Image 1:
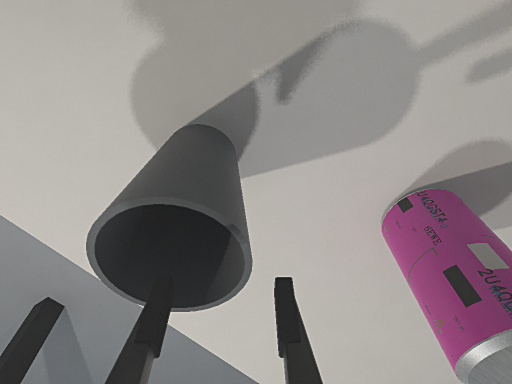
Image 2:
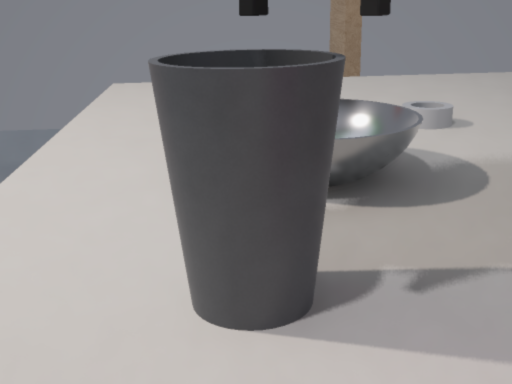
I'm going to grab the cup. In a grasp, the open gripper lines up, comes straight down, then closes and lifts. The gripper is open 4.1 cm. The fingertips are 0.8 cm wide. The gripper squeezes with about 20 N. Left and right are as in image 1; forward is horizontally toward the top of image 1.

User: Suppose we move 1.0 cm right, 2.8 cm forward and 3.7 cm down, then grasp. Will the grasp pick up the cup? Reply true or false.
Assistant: false

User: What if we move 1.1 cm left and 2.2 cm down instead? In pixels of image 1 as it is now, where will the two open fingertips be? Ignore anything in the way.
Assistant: (159, 247) and (247, 247)

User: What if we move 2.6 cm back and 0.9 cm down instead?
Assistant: (185, 305) and (271, 304)

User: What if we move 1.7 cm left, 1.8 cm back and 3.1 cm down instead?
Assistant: (159, 260) and (237, 260)

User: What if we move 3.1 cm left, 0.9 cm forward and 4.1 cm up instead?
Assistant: (28, 383) and (176, 382)

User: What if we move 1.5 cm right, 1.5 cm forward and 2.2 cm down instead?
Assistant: (213, 221) and (306, 222)

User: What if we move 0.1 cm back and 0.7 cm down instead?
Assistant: (177, 274) and (273, 274)

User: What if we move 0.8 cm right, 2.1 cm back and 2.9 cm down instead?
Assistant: (206, 266) and (284, 266)

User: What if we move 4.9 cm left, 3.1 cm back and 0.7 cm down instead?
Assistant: (85, 316) and (170, 315)
